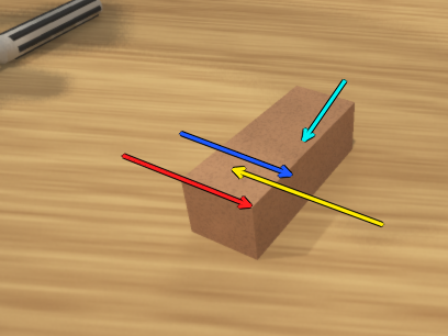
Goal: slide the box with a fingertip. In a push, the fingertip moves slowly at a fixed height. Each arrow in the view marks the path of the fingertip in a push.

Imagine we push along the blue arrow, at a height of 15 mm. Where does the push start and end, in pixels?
From (181, 133) to (289, 174)

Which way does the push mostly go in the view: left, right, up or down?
right

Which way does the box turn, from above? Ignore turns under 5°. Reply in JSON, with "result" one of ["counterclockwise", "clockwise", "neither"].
{"result": "counterclockwise"}
